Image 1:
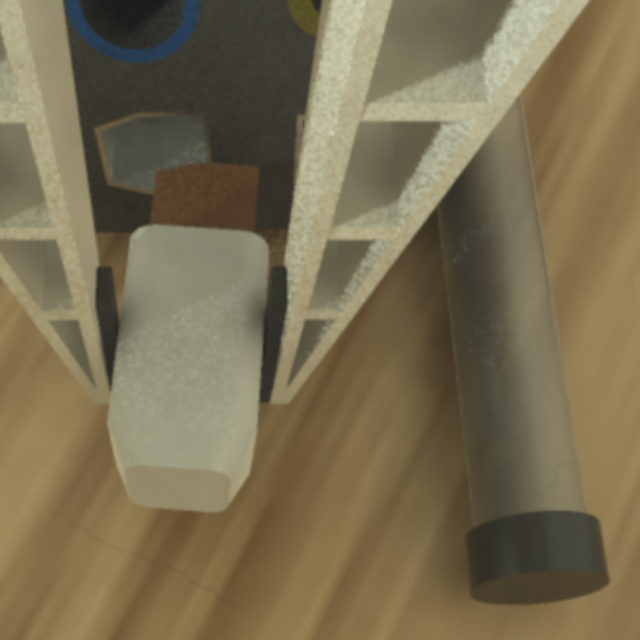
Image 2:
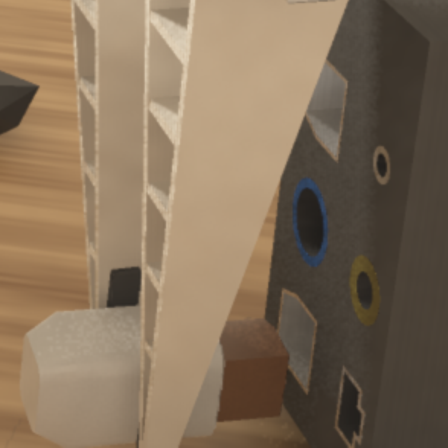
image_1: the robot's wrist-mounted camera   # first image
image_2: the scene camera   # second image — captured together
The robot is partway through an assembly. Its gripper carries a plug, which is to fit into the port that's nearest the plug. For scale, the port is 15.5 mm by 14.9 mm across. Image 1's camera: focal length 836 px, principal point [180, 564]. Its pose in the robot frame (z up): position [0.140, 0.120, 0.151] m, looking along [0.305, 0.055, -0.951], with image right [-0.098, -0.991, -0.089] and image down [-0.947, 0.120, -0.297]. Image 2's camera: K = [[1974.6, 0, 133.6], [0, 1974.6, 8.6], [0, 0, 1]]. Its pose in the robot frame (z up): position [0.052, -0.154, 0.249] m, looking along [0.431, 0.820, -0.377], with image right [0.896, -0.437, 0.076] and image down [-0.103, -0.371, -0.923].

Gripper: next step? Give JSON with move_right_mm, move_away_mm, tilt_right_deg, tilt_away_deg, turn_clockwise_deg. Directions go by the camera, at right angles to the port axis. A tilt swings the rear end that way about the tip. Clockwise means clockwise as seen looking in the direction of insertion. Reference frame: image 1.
{"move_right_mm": -8.1, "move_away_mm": 1.1, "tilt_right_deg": 3, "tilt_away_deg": 0, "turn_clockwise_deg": -5}
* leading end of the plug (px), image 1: [206, 197]
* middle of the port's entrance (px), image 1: [155, 155]
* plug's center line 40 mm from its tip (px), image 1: [182, 439]
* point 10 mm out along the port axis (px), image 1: [151, 209]
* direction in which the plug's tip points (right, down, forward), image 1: [0.09, -0.95, 0.29]
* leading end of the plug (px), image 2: [273, 362]
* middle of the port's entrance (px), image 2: [295, 335]
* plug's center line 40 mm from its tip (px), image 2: [68, 379]
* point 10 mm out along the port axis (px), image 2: [248, 340]
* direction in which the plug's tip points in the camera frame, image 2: [0.96, -0.03, 0.27]
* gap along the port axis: 8.0 mm
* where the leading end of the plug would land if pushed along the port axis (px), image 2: [311, 357]
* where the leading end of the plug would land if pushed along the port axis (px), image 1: [208, 154]
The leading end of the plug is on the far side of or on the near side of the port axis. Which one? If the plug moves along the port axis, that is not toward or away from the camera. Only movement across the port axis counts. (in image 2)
near side
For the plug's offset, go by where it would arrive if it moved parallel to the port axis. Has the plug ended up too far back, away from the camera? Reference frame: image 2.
No
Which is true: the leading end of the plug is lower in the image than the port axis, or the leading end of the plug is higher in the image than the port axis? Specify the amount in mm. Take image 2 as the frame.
lower, 4.5 mm
